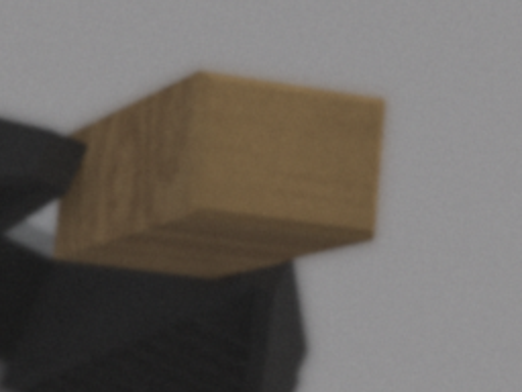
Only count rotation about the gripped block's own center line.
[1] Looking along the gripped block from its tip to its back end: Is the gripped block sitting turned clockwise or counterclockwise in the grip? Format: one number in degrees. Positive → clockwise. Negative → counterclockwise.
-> -19

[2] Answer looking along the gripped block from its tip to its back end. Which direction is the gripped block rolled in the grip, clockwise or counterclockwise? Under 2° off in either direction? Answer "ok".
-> Counterclockwise

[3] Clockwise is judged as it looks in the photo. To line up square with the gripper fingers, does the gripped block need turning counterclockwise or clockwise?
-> Clockwise

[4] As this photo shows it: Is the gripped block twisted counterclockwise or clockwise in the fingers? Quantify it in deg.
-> Counterclockwise, 19°
